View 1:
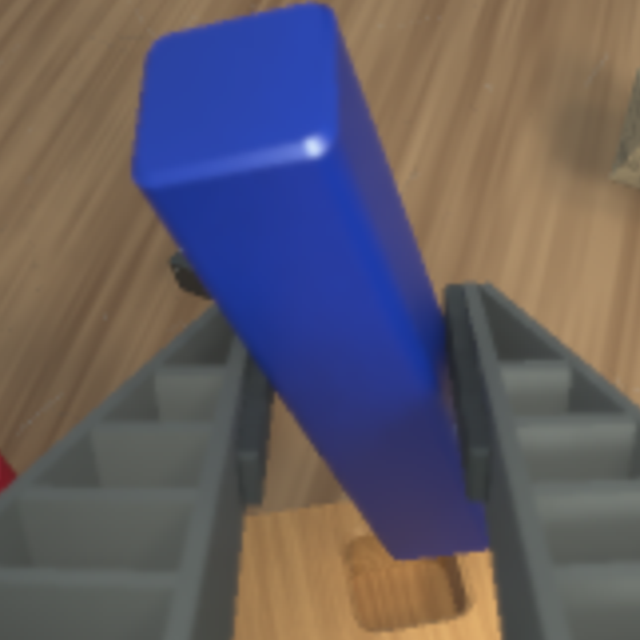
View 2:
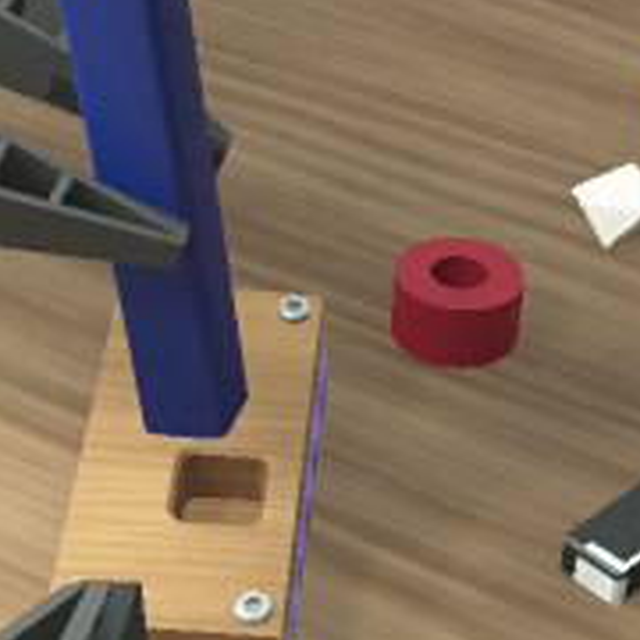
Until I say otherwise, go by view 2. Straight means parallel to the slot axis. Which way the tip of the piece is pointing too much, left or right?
It points too much to the right.
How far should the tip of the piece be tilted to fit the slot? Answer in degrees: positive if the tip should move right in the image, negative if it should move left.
-5°
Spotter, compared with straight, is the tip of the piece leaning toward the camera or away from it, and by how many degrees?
Toward the camera, 16°
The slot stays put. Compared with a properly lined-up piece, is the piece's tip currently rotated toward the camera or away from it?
The tip is rotated 16° toward the camera.
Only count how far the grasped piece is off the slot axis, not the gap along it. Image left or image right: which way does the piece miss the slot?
Image left
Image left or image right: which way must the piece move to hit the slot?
Image right
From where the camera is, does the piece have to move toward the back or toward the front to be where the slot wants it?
back
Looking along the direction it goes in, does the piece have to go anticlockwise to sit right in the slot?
Yes
